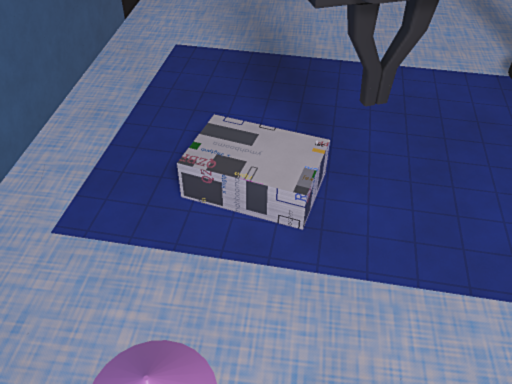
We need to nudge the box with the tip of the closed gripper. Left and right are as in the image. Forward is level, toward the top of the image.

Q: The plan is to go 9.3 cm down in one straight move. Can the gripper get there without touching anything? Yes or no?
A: Yes
